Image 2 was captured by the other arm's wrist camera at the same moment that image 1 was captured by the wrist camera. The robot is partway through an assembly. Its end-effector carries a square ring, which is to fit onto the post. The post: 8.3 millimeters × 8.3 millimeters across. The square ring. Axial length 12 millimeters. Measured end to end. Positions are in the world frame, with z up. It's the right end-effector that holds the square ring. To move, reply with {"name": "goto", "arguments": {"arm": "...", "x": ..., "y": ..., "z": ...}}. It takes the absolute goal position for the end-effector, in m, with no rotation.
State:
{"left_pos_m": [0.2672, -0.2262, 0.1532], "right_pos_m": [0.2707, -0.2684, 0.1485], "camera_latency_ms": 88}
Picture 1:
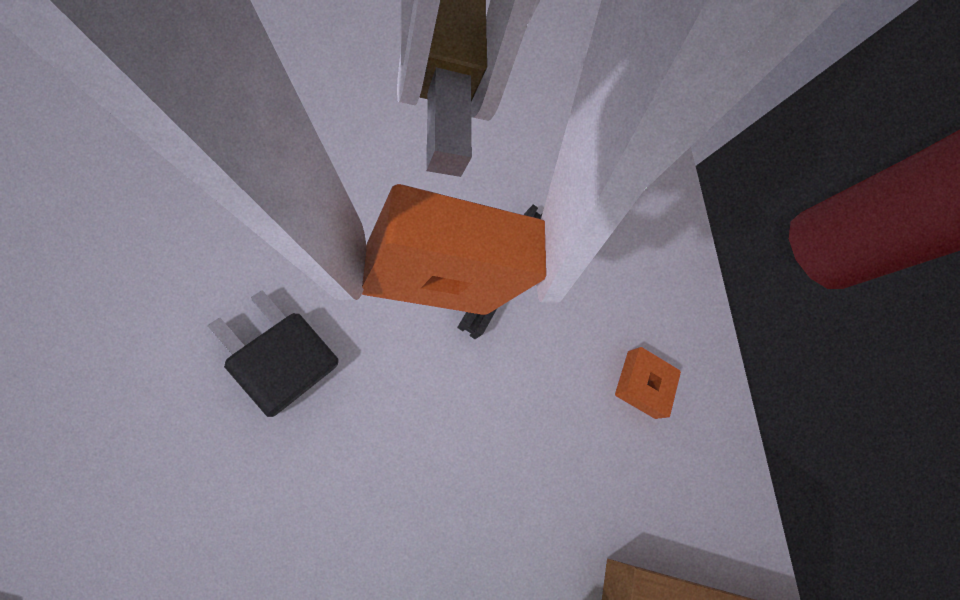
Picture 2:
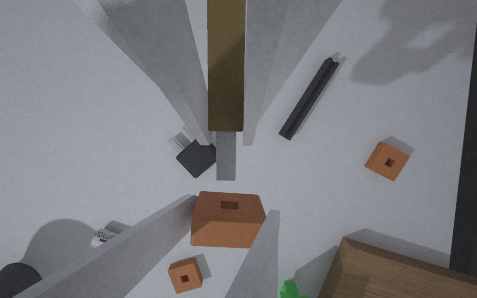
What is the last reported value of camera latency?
88 ms
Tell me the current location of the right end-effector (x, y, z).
[0.2707, -0.2684, 0.1485]
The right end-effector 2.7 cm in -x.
{"name": "goto", "arguments": {"arm": "right", "x": 0.2437, "y": -0.2684, "z": 0.1485}}
